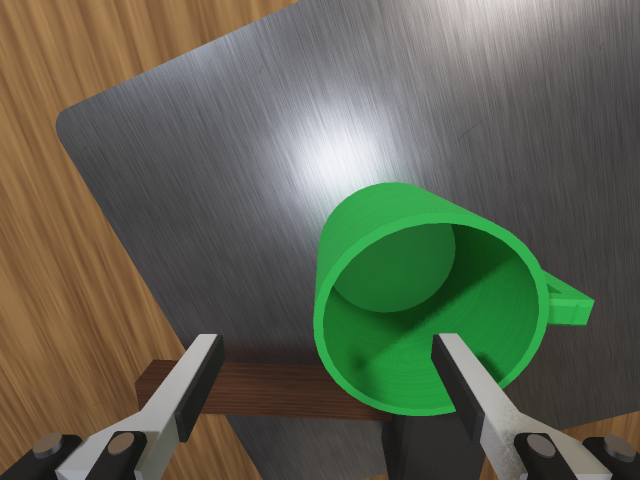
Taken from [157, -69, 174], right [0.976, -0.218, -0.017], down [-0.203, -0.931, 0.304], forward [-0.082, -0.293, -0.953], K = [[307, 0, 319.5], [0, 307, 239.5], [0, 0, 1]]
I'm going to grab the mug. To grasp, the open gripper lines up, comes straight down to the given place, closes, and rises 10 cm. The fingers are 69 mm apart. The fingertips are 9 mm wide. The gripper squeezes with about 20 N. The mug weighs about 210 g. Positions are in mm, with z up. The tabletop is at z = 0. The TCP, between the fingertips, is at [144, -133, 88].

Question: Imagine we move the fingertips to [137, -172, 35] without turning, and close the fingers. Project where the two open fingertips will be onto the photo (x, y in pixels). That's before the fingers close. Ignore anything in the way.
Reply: [265, 346] and [393, 346]

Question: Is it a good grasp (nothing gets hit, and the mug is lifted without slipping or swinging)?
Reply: No
